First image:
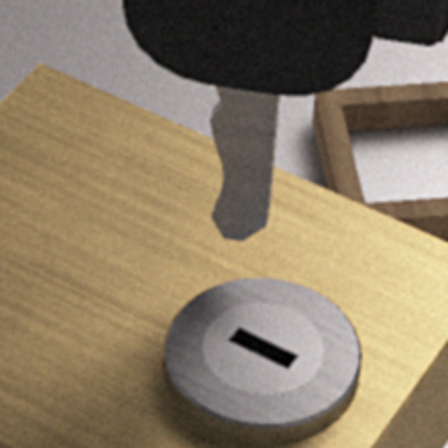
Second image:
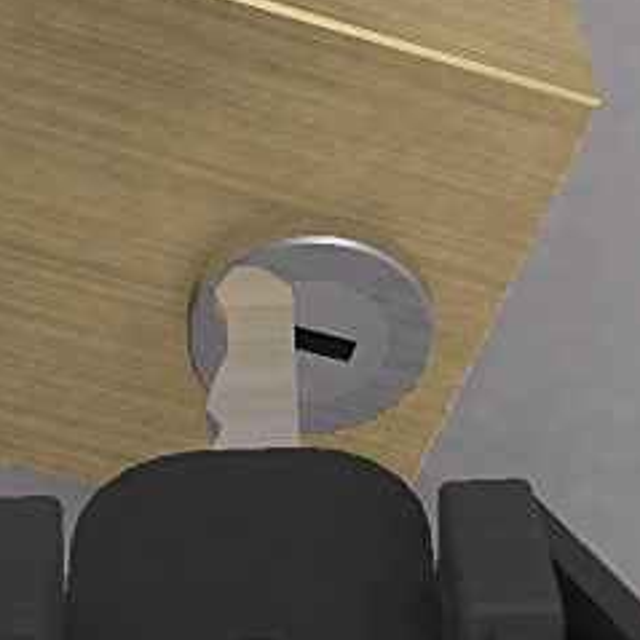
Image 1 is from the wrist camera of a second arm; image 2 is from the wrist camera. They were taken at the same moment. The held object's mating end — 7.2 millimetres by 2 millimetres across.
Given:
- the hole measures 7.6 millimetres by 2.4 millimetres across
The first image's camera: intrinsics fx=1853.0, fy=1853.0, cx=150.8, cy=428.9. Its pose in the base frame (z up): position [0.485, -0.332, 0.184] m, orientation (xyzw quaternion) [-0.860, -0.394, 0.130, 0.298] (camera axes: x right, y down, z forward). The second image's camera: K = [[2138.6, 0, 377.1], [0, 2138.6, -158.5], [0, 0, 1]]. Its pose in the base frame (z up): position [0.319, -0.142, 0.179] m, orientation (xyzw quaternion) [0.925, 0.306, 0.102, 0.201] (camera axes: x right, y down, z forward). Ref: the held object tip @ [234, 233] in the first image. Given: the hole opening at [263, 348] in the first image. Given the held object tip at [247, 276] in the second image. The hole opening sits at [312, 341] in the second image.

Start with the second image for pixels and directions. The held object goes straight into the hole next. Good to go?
Not yet. Turn the held object 20 deg clockwise, as seen from its rear end. Shift the held object 5 mm right and 11 mm to the far side. Then push it straight in.
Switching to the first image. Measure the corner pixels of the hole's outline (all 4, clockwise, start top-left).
[238, 327], [298, 355], [288, 370], [227, 340]
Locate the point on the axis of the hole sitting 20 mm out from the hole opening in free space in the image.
[274, 219]
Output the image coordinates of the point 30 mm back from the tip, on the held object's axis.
[248, 20]
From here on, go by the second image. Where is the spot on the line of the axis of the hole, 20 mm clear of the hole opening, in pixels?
[321, 504]
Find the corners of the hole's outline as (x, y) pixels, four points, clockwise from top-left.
[275, 320], [357, 341], [348, 362], [266, 340]
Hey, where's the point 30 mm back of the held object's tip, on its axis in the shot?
[251, 540]
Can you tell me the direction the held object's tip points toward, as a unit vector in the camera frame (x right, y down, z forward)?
[-0.07, -0.43, 0.90]
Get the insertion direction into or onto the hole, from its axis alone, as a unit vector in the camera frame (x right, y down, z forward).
[-0.07, -0.43, 0.90]
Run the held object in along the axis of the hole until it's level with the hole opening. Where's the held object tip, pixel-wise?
[246, 237]
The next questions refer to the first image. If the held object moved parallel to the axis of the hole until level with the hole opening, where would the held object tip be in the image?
[232, 266]
